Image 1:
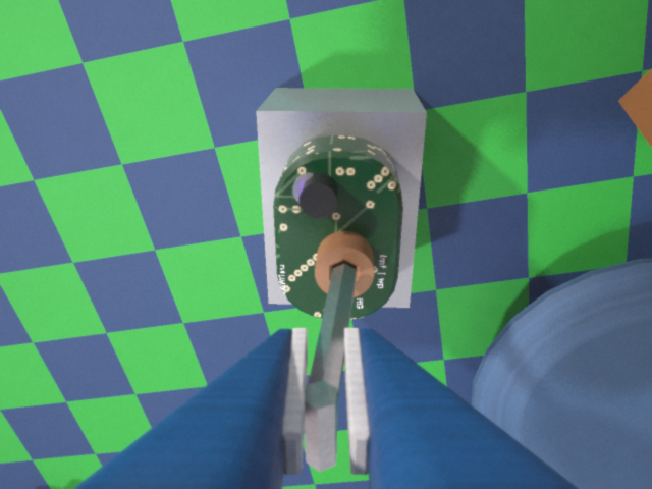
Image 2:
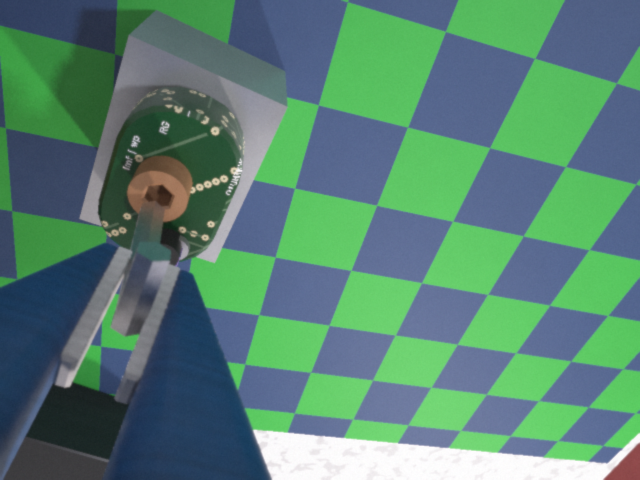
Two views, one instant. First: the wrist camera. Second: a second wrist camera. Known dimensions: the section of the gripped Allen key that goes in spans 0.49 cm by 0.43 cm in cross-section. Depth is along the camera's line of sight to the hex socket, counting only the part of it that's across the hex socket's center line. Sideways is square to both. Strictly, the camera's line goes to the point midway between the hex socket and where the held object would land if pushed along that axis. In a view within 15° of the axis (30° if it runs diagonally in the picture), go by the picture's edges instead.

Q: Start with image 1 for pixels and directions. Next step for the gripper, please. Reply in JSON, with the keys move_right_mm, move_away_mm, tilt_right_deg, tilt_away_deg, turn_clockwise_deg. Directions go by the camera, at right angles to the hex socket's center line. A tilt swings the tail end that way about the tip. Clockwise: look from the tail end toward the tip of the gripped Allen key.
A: {"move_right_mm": -0.1, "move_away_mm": 1.6, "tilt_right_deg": 5, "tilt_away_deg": -6, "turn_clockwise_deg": 0}
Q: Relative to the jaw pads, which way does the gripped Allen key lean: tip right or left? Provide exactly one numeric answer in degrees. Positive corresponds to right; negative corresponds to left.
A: 7.9
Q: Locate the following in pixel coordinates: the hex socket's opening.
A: (344, 273)
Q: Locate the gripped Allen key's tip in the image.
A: (344, 273)
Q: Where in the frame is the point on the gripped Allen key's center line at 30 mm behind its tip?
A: (321, 401)
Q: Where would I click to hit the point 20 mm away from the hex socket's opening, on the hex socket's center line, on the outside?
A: (341, 337)
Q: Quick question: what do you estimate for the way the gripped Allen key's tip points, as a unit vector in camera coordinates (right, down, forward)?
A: [0.14, -0.53, 0.84]
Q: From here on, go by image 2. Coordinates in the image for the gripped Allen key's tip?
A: (152, 210)
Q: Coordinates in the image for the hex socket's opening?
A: (157, 197)
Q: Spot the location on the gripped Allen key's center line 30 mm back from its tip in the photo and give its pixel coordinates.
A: (132, 308)
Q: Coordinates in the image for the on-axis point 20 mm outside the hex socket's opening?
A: (134, 257)
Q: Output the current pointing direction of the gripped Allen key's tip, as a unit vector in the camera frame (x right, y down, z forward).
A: [-0.20, -0.52, 0.83]
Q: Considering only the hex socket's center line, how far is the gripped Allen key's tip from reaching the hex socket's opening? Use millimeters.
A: 2.8 mm
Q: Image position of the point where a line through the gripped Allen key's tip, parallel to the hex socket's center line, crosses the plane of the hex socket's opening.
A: (154, 203)
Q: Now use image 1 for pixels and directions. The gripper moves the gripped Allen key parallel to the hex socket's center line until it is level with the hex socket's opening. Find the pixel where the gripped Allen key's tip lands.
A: (345, 266)
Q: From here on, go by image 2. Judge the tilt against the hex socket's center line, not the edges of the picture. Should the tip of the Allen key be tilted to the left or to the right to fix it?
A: The tip should be tilted to the right.
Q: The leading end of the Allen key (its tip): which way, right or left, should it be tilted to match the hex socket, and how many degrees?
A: Right, 4.6°
